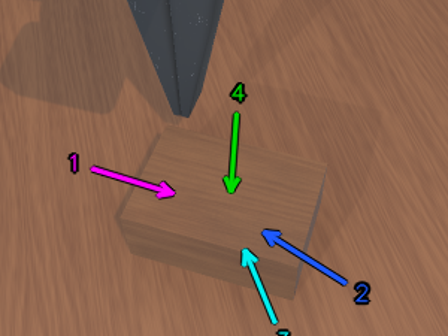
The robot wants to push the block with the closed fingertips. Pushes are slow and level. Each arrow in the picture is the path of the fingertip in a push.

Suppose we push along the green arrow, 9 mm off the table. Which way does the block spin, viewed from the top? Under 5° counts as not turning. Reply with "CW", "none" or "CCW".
none
